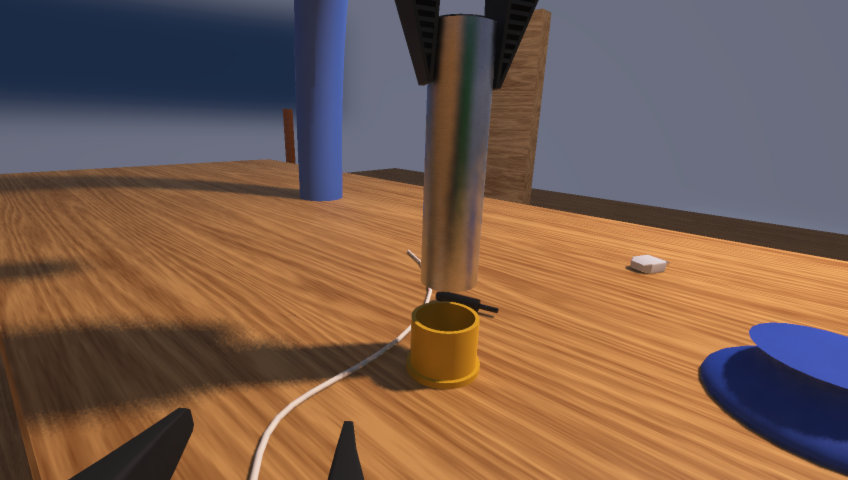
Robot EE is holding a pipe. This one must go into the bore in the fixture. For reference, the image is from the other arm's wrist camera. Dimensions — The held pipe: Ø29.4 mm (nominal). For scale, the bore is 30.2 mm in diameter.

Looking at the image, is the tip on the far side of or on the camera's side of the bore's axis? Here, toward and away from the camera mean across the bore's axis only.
far side
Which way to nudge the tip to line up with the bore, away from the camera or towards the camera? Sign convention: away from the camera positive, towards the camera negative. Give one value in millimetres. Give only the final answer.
-11
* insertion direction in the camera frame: [-0.03, 0.96, 0.29]
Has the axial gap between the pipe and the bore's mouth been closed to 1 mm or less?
no
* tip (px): (448, 280)
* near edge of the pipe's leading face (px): (448, 292)
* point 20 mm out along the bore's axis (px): (447, 279)
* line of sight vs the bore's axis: 62 deg
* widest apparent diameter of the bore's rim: 60 px
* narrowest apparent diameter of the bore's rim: 28 px
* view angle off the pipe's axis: 67 deg
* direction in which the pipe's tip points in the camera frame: [-0.03, 0.96, 0.29]
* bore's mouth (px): (445, 316)
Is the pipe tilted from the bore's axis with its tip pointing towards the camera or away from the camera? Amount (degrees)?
0 deg
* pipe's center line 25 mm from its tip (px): (451, 234)
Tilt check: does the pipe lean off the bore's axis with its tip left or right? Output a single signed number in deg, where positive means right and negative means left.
0
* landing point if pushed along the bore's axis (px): (447, 306)
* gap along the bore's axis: 15 mm
